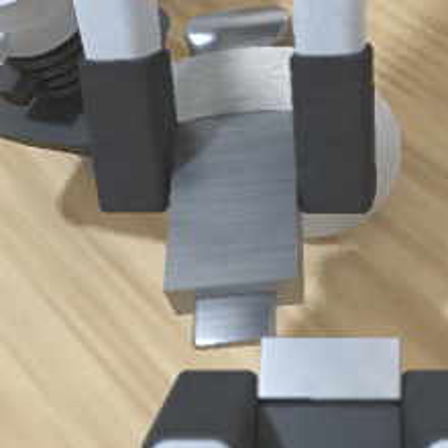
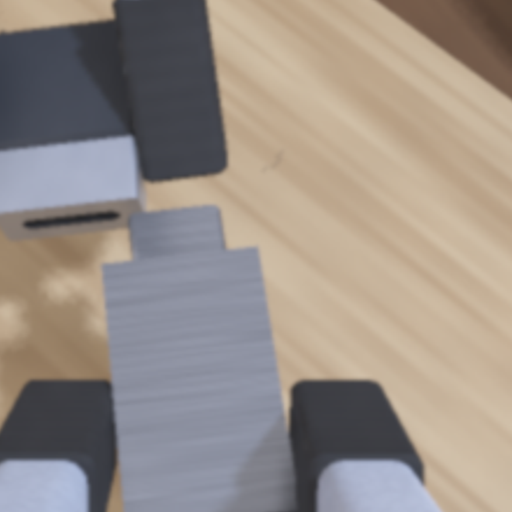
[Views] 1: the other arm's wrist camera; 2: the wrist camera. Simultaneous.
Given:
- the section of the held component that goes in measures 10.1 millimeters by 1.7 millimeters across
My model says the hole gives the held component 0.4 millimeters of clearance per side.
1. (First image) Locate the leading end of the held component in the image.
[233, 344]
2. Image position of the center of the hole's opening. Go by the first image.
[330, 353]
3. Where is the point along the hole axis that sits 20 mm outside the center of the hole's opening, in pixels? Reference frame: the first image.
[332, 216]
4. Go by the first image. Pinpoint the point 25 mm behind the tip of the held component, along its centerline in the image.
[238, 178]
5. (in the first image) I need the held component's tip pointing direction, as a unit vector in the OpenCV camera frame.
[0.04, 0.84, -0.55]
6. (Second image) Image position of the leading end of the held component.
[173, 211]
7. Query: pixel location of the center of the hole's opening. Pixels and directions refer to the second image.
[71, 220]
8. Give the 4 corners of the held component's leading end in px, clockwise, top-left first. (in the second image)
[130, 213], [217, 203], [216, 210], [130, 219]
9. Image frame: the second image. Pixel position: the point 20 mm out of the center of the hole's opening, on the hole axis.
[76, 397]
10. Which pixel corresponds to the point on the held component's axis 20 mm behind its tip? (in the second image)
[196, 390]
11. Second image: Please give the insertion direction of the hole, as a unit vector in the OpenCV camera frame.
[-0.08, -0.92, 0.38]
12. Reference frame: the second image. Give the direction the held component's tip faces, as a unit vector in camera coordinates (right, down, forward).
[-0.13, -0.91, 0.39]
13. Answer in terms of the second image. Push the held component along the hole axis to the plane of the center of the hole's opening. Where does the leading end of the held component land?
[173, 205]
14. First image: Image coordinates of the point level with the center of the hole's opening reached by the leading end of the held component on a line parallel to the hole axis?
[233, 349]
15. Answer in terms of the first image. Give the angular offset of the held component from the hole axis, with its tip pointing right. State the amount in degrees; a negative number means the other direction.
3
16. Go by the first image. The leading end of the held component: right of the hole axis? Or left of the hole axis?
Left
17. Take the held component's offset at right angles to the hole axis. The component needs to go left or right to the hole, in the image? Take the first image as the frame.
Right
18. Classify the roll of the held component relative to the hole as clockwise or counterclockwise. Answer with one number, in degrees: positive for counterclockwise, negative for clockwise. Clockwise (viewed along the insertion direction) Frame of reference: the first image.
-6
